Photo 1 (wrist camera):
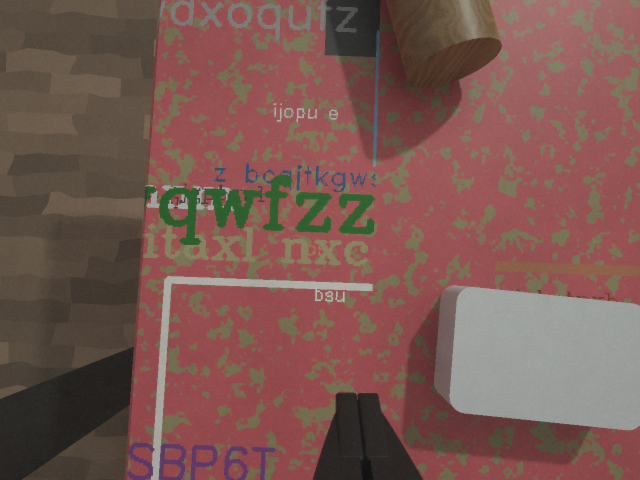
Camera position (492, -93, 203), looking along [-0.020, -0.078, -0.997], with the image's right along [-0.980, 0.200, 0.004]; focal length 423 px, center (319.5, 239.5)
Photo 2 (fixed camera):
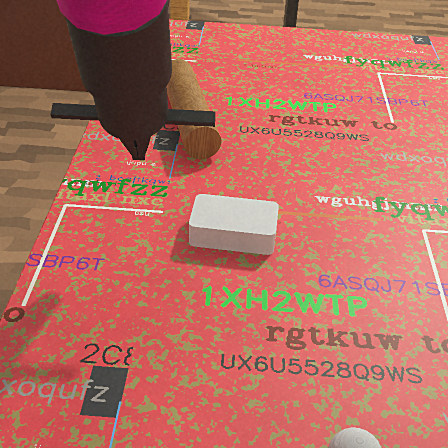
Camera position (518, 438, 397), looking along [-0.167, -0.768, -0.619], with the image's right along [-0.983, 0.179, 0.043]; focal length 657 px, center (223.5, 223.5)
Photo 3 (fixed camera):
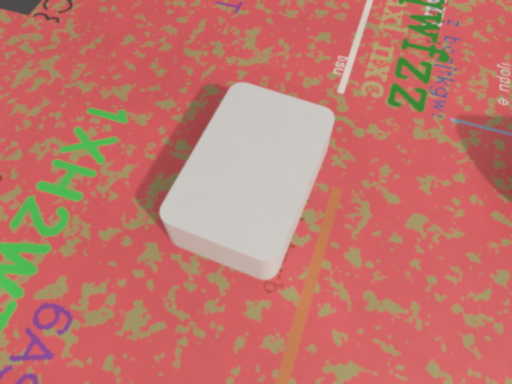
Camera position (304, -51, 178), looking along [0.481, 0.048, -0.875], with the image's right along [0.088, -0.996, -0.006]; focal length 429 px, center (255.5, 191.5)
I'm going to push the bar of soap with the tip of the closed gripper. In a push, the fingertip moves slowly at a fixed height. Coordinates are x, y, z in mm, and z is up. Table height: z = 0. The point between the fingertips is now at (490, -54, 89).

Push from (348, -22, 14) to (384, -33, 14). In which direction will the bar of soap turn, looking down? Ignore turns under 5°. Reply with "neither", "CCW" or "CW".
neither
